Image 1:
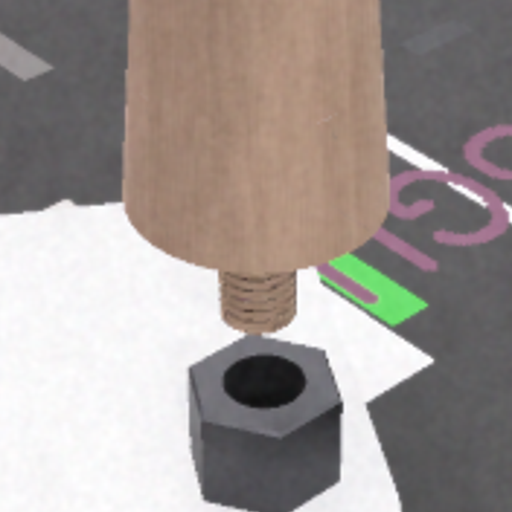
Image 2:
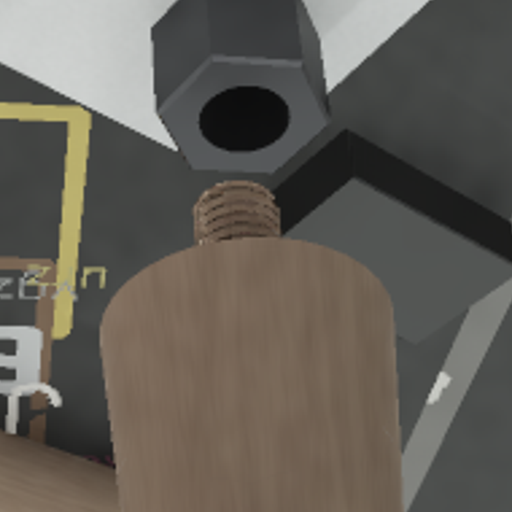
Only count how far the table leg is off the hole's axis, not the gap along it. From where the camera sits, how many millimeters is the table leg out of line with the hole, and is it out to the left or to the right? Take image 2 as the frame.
1.6 mm, to the left

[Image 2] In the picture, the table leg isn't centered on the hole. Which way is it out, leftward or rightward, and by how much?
Leftward, 1.6 mm

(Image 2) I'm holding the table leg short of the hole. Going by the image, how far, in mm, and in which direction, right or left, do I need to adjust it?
1.6 mm, right
